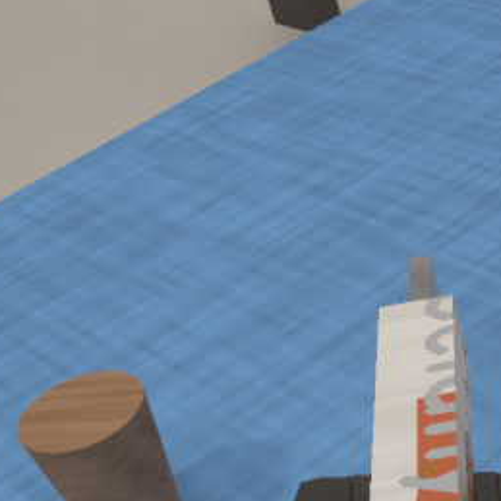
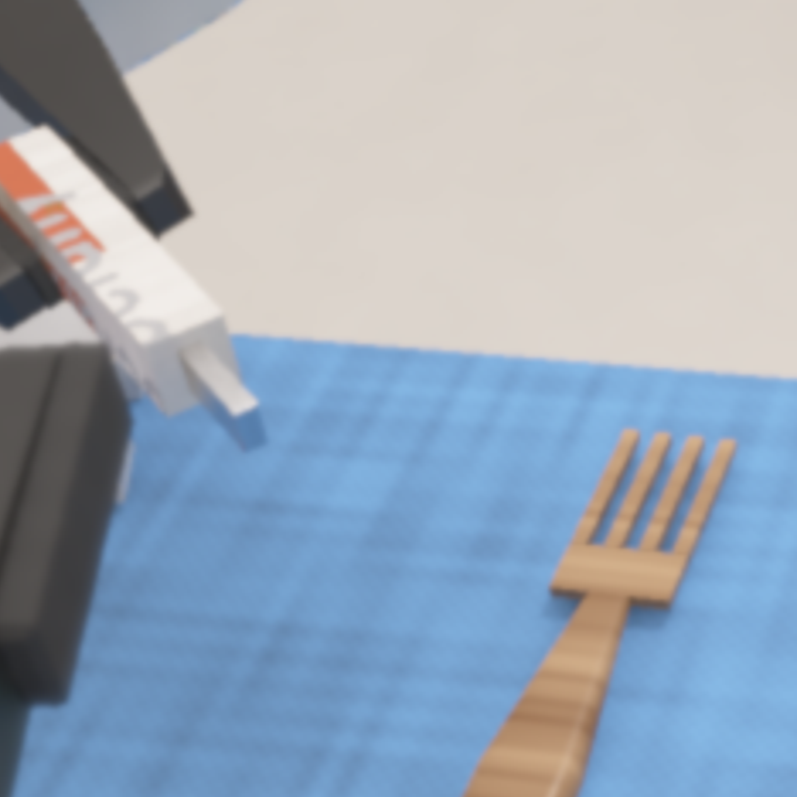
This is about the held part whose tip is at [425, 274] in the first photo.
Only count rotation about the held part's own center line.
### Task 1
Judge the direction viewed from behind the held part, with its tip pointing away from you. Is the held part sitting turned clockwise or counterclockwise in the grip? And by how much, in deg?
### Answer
Counterclockwise, 12°
